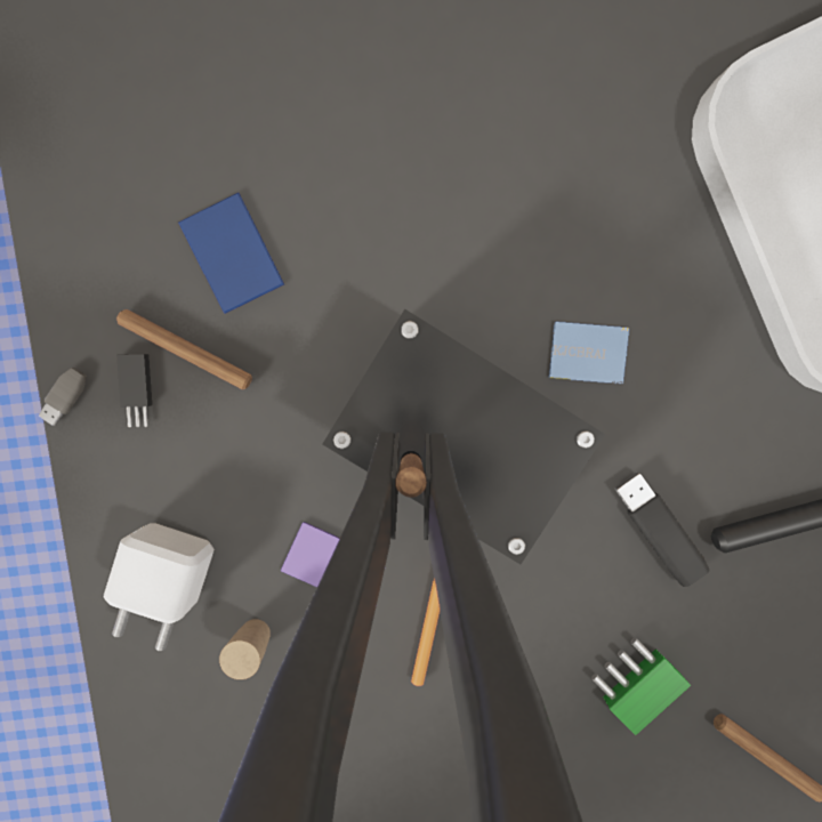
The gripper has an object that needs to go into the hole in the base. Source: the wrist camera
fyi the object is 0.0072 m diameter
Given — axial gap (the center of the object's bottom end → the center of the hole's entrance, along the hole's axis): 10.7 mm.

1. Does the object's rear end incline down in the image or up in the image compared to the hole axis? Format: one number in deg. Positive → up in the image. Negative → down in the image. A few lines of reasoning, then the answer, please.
Tip at (411, 464)
50 mm back along its center line: (411, 478)
If it were straight, that would be at (410, 499)
The difference has a component of 20.7 px up in the image
At about 3.84 px/mm, that's 20.7 / 3.84 = 5.4 mm
Its rear end leans asin(5.4 / 50) = 6° that way, so its tip points down in the image
Answer: 6
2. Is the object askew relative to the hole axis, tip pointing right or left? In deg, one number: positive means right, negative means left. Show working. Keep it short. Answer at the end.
Tip at (411, 464)
50 mm back along its center line: (411, 478)
If it were straight, that would be at (410, 499)
The difference has a component of 0.7 px right
At about 3.9 px/mm, that's 0.7 / 3.9 = 0.2 mm
Its rear end leans asin(0.2 / 50) = 0° that way
Answer: 0
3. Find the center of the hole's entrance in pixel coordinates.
(410, 461)
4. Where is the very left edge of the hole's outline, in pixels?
(400, 461)
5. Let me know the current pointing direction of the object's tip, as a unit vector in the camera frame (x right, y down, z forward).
[-0.01, 0.03, 1.00]
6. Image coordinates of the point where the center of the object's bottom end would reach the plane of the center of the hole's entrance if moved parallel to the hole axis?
(411, 458)
